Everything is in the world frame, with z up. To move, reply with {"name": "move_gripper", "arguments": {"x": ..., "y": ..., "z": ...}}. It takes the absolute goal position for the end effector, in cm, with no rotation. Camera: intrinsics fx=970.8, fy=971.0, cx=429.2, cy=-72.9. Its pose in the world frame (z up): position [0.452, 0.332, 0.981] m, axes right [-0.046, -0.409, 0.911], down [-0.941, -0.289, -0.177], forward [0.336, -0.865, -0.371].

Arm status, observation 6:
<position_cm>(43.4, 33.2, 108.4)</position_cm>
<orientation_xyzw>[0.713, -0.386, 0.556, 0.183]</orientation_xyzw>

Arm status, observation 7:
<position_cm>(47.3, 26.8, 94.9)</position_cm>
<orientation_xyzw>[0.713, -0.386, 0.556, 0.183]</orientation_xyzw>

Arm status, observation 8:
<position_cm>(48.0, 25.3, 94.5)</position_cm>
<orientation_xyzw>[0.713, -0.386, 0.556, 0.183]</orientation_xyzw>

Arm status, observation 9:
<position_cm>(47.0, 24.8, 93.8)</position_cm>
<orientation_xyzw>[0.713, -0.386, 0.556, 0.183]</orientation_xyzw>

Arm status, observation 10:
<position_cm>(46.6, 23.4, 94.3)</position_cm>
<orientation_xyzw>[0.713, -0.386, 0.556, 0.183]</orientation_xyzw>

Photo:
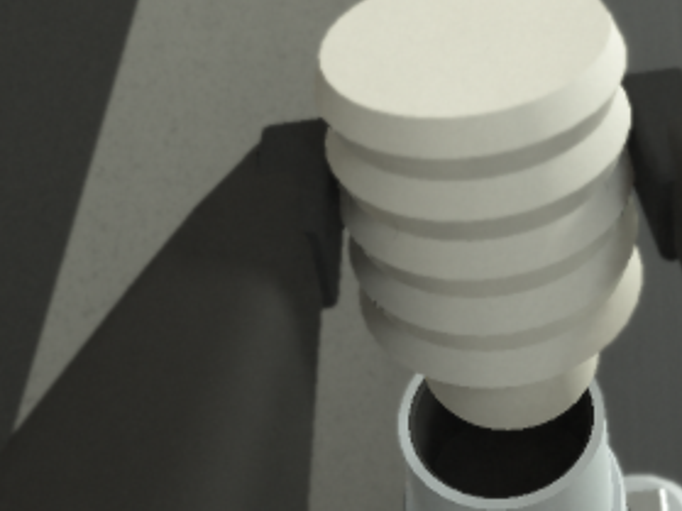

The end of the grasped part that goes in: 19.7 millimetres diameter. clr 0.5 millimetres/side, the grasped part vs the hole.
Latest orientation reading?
[0.713, -0.386, 0.556, 0.183]
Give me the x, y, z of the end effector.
(46.6, 23.4, 94.3)
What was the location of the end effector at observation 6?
(43.4, 33.2, 108.4)
